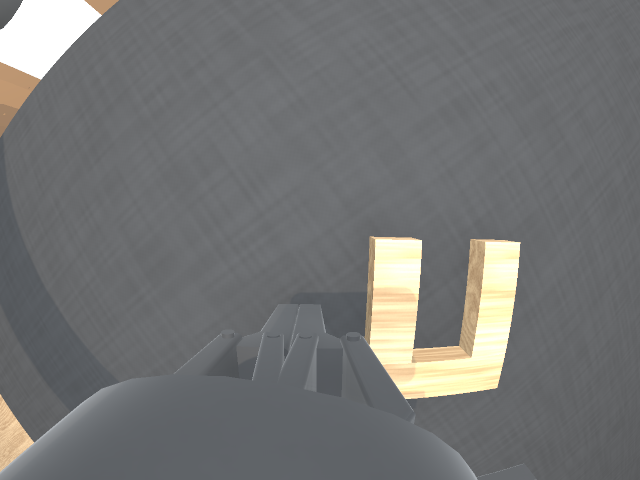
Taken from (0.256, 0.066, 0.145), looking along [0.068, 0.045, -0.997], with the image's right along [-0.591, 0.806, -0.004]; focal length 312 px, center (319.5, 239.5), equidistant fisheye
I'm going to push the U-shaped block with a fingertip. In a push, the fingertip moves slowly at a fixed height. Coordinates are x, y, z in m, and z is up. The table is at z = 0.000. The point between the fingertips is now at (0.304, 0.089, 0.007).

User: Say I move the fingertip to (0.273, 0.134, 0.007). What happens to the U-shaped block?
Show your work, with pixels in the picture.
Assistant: The push goes from (299, 327) to (414, 329).
In the picture, it goes mostly right.
The center of mass is at (440, 329).
The push's line passes through the center of mass.
Pushing right, through the center of mass, slides it with almost no turn.
Answer: It slides along with almost no turn.

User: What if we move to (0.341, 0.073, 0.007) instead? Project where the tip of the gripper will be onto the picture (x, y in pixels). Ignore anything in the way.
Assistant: (231, 363)

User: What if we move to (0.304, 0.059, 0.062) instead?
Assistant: (206, 333)
